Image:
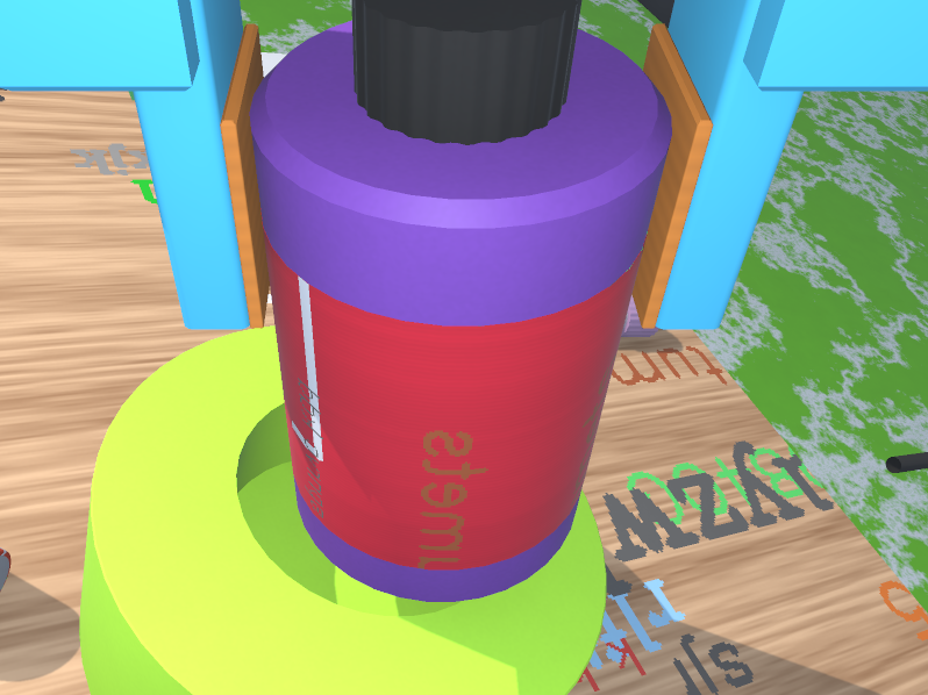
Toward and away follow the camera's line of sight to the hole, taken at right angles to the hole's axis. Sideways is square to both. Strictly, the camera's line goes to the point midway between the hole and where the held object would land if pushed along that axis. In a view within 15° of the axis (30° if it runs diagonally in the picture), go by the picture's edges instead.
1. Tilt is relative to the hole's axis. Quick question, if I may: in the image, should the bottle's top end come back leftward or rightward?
It should come back 15.2° rightward.

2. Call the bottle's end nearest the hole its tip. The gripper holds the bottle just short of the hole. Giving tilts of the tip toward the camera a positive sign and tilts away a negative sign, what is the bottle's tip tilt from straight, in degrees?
-6.7°

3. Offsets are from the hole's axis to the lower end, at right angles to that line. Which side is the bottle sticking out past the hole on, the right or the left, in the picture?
right
